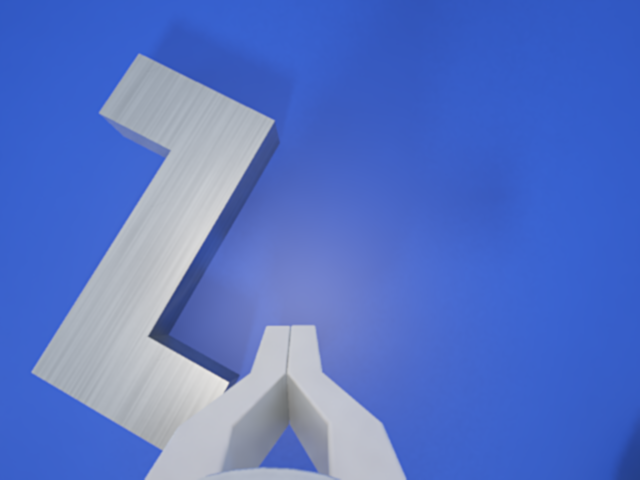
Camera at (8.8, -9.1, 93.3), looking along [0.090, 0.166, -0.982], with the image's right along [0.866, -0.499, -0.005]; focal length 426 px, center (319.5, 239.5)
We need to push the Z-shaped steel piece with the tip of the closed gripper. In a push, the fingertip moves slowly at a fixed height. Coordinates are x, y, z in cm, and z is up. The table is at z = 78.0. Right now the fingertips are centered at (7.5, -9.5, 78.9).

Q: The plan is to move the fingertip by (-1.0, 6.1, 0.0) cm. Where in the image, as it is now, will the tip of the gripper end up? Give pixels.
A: (182, 209)

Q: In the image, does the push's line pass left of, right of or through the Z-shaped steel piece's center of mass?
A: Right of it

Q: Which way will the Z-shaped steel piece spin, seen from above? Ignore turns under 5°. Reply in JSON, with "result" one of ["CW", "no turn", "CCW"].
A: {"result": "CCW"}
